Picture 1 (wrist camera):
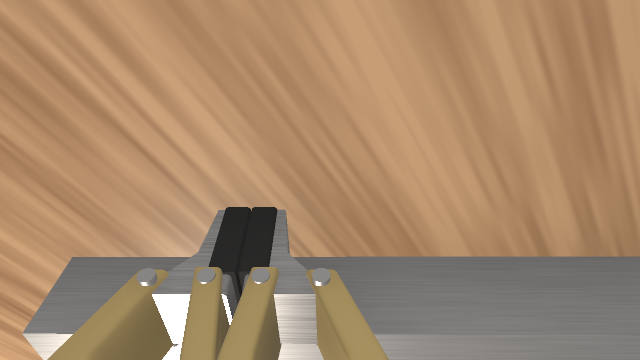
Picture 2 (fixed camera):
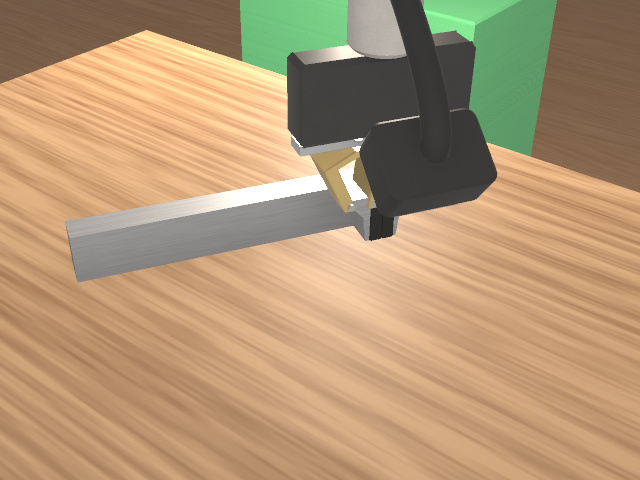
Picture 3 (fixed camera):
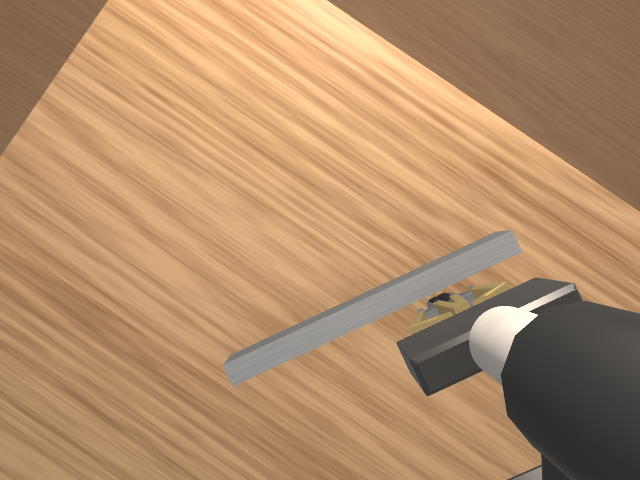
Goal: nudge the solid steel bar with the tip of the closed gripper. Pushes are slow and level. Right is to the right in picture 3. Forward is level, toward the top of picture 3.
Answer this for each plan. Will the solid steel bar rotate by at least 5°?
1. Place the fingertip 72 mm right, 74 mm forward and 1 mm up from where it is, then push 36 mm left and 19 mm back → No
